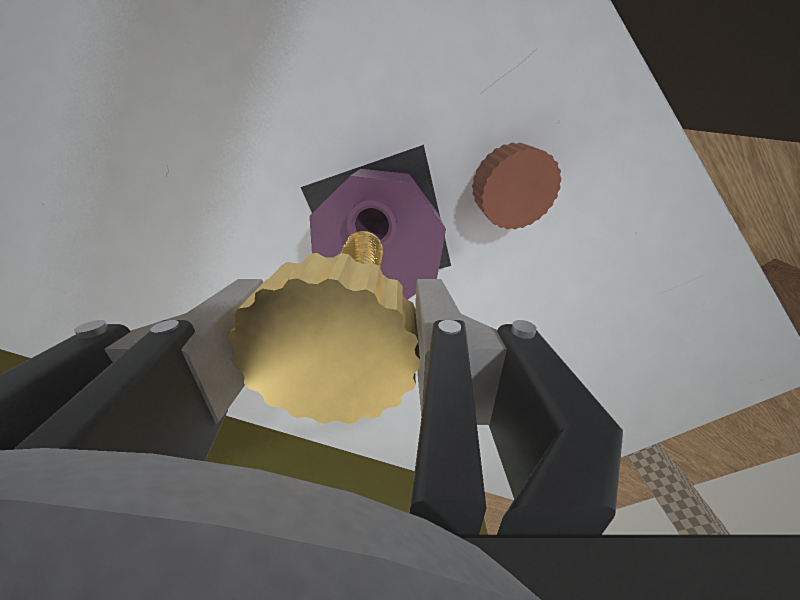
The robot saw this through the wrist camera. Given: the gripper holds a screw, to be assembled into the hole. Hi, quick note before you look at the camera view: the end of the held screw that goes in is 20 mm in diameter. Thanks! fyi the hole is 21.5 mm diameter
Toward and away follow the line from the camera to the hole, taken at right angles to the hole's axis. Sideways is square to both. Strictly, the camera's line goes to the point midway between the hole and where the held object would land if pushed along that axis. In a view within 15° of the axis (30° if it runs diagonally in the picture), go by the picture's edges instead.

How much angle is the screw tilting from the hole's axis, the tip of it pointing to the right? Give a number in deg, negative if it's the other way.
0

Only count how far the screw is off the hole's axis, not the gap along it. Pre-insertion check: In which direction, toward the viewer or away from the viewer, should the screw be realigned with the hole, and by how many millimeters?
Toward the viewer, 2.5 mm

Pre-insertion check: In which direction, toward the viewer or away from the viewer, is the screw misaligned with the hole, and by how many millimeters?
Away from the viewer, 2.5 mm
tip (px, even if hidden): [364, 249]
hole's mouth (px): [371, 226]
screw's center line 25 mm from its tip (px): [358, 268]
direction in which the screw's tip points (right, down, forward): [0.00, -0.50, 0.87]
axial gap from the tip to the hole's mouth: 35.5 mm
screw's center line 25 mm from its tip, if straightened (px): [358, 268]
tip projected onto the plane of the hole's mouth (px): [370, 230]
